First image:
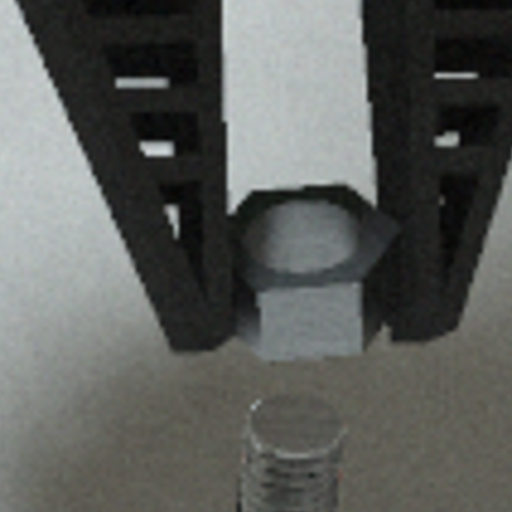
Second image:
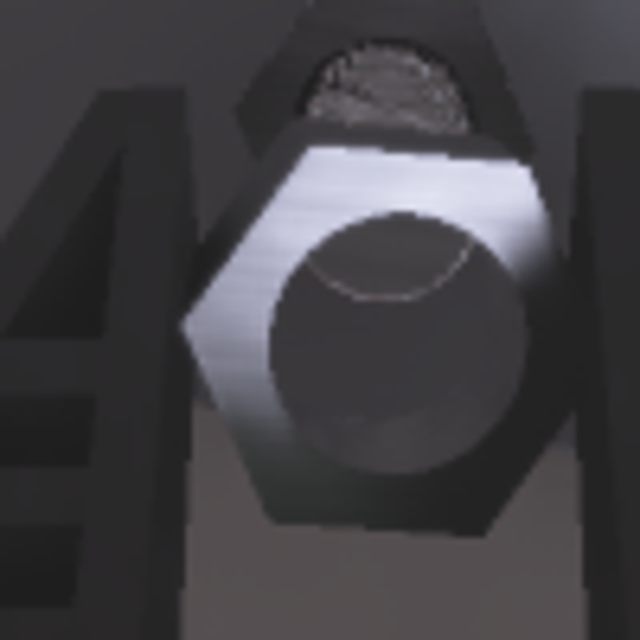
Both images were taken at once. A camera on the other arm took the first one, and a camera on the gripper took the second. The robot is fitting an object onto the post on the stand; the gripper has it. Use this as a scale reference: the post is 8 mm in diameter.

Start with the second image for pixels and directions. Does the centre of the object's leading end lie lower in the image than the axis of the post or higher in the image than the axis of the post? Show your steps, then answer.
Leading end at [370, 300], post at [384, 207]
Gap along the axis ≈ 9.6 mm
Pushed straight on, it lands at [371, 251]
Its miss has a component of 43.9 px down in the image
Scale that way ≈ 24.95 px/mm
Offset = 43.9 / 24.95 = 1.8 mm
So: Lower

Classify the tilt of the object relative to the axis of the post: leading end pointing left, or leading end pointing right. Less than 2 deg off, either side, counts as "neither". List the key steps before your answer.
Leading end at [370, 300]
10 mm back along its center line: [412, 365]
If it were straight, that would be at [369, 363]
The difference has a component of 43.6 px right
At about 30.45 px/mm, that's 43.6 / 30.45 = 1.4 mm
Its tail end leans asin(1.4 / 10) = 8° that way, so its leading end points left
So: Left

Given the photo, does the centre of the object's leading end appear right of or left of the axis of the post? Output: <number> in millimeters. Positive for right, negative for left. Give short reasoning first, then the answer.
Leading end at [370, 300], post at [384, 207]
Gap along the axis ≈ 9.6 mm
Pushed straight on, it lands at [371, 251]
Its miss has a component of 13.1 px left
Scale that way ≈ 24.95 px/mm
Offset = 13.1 / 24.95 = 0.5 mm
So: -0.5
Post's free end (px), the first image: [295, 422]
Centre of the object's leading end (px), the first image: [308, 308]
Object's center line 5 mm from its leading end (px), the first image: [304, 255]
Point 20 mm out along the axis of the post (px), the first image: [317, 209]
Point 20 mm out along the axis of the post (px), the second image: [385, 312]
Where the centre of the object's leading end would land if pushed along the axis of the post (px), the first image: [298, 408]
